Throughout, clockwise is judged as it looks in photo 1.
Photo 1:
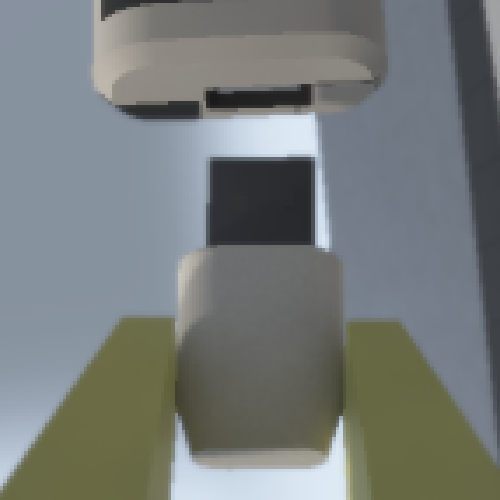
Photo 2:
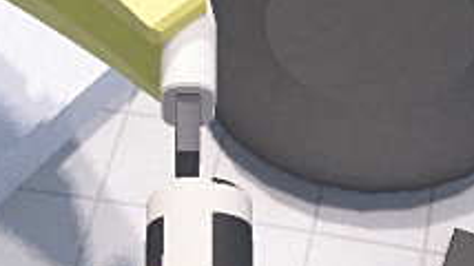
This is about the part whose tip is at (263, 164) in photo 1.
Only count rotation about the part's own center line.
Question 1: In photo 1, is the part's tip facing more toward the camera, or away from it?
away
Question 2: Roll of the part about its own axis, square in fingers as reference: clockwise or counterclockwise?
counterclockwise
